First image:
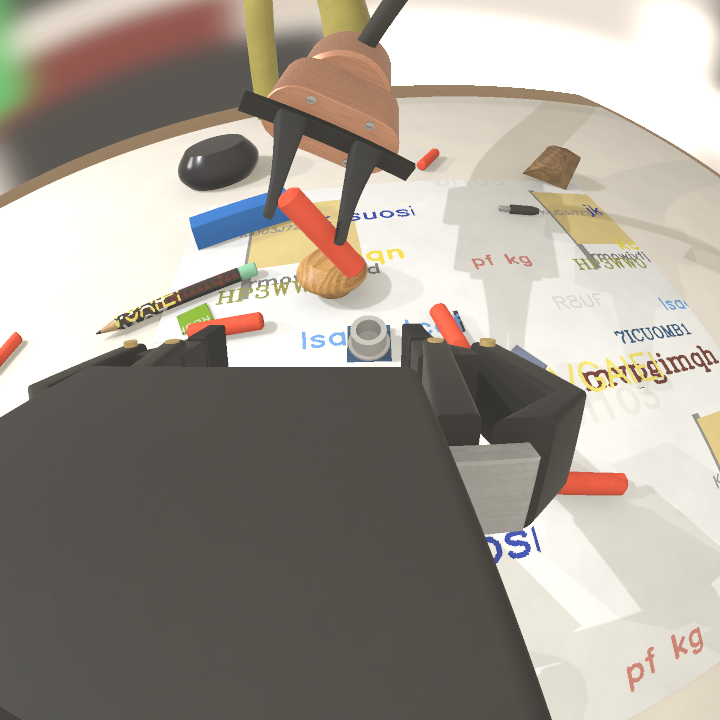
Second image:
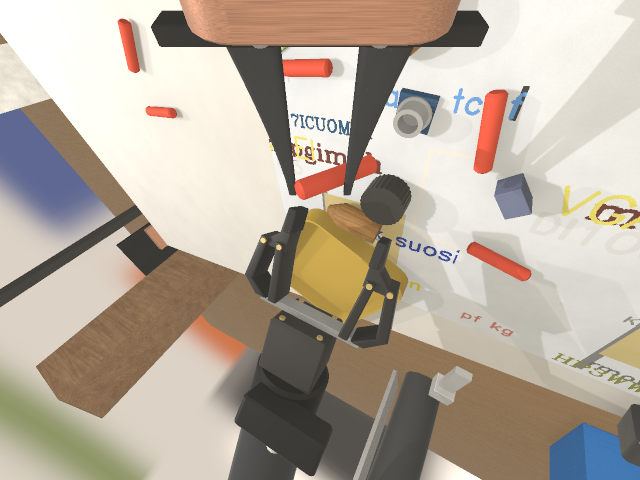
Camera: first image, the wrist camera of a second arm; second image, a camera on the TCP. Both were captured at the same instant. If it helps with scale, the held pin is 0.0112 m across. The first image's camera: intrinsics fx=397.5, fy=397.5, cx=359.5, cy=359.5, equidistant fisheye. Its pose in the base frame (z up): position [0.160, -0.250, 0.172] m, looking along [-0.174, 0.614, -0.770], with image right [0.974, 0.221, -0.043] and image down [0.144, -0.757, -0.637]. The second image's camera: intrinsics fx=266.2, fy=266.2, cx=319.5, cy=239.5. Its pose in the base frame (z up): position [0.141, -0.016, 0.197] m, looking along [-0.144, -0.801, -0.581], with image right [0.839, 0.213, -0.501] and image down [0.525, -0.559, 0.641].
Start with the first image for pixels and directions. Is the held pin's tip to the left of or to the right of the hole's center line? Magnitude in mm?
4.3 mm left
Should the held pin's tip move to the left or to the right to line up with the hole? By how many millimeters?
4.3 mm right
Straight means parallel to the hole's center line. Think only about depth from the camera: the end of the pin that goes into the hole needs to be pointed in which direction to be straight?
Away from the camera
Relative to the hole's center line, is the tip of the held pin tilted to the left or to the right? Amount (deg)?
31.1° right
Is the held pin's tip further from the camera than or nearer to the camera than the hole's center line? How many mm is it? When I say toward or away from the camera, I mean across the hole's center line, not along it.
0.7 mm further
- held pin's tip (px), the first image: (356, 270)
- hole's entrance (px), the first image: (368, 329)
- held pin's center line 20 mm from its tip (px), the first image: (330, 241)
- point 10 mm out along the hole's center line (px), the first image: (368, 318)
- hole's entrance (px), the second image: (407, 124)
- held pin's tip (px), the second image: (373, 163)
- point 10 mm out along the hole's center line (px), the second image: (402, 132)
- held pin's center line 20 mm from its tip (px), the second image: (344, 174)
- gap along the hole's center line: 46.6 mm
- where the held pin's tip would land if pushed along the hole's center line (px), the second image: (401, 121)
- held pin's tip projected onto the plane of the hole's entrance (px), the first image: (360, 329)
